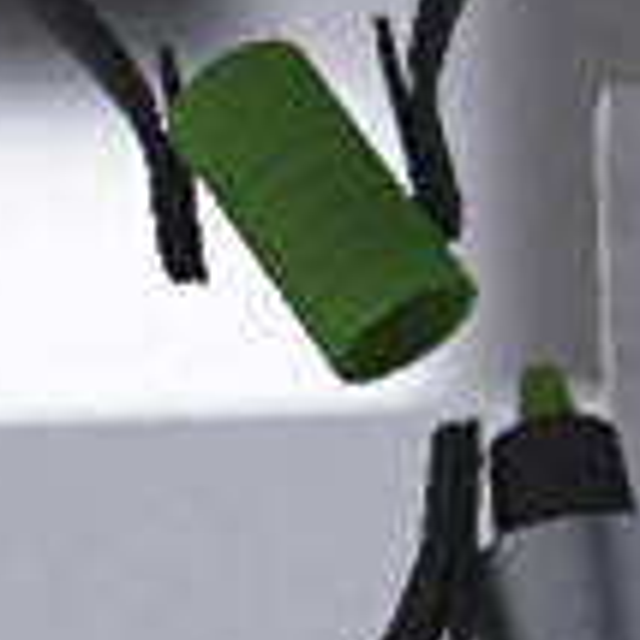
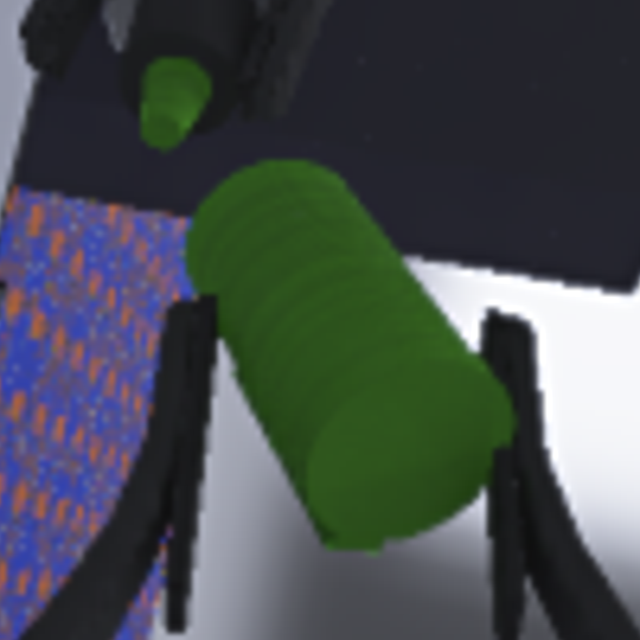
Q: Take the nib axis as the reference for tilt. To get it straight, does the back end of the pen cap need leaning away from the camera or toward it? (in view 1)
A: Away from the camera
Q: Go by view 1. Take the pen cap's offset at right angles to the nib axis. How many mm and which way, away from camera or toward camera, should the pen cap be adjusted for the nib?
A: 4.1 mm toward the camera.
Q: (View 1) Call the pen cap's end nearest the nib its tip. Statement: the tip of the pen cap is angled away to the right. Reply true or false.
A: true
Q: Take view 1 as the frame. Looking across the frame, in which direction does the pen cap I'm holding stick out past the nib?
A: To the left.
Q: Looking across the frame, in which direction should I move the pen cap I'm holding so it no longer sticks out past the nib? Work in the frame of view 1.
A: To the right.
